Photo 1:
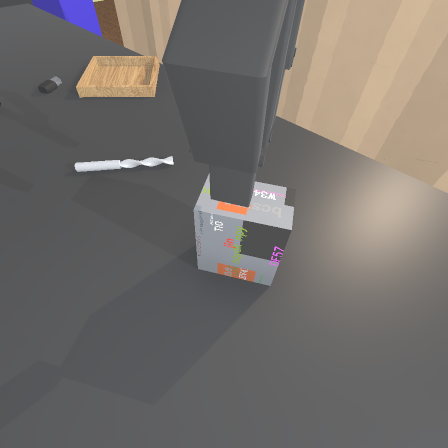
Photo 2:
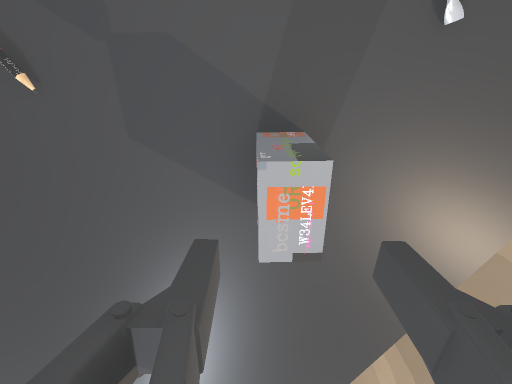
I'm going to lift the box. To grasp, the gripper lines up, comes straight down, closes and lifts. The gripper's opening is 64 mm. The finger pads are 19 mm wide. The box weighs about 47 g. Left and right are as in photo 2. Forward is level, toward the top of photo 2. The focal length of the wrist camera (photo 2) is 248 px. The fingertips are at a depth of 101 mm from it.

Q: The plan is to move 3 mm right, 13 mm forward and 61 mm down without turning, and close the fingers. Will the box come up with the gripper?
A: Yes.
